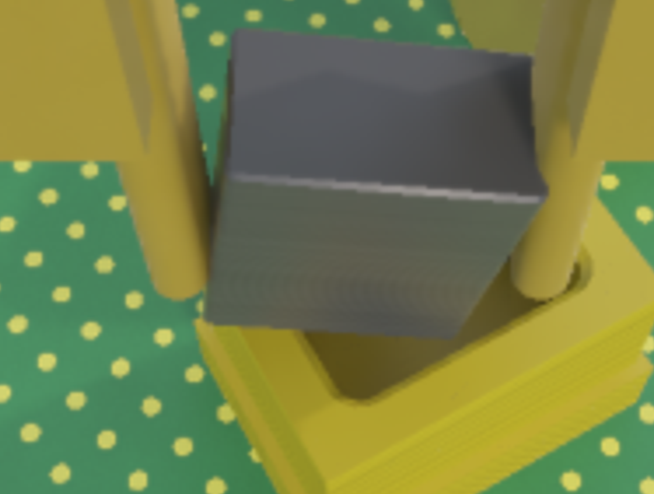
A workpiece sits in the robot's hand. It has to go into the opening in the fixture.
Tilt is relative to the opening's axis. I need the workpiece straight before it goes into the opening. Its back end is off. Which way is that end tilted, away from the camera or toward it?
Toward the camera.
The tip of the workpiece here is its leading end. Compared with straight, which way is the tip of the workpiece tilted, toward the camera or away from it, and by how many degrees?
Away from the camera, 4°
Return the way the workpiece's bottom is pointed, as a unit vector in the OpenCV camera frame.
[-0.16, 0.43, 0.89]
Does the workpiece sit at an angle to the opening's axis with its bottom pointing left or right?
left
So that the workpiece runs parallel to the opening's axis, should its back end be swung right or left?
left
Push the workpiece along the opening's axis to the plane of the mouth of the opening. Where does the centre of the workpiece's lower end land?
(332, 280)
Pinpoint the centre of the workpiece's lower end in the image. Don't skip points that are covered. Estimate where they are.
(331, 269)
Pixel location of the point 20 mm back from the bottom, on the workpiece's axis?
(354, 206)
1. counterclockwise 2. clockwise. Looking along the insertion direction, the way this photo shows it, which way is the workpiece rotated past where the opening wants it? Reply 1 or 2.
2
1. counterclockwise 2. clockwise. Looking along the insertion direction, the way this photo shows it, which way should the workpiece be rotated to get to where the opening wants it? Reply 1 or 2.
1
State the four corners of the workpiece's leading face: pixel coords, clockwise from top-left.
(213, 202), (449, 220), (452, 337), (206, 322)
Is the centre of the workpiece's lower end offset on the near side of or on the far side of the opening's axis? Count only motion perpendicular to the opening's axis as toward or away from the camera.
near side
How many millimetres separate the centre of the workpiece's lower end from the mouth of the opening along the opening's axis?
3.3 mm
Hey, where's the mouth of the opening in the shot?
(429, 271)
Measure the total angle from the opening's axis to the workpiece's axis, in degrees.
10
